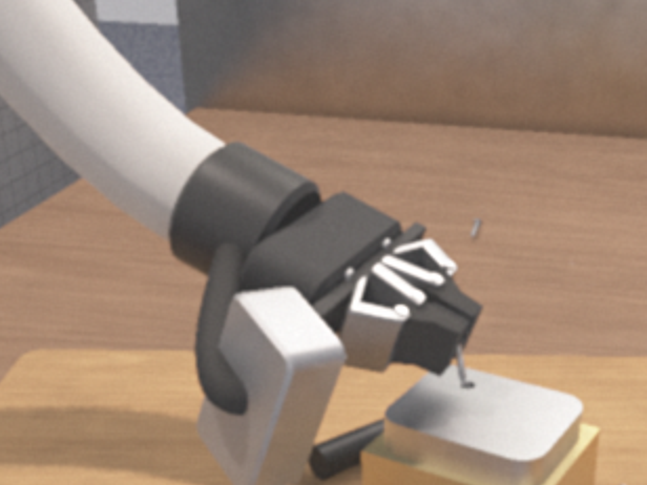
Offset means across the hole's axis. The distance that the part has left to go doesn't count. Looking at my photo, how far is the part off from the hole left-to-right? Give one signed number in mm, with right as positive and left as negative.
-1.4 mm
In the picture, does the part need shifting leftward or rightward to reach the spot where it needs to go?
It needs shifting rightward.
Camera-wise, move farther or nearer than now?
Farther
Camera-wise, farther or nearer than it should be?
Nearer
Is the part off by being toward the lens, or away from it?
Toward the lens, 7.3 mm.
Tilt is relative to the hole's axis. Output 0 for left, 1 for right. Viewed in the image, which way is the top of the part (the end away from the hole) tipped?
0
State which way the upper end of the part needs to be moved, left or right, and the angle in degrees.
Right, 8 degrees
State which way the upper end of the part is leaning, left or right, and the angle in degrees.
Left, 8 degrees
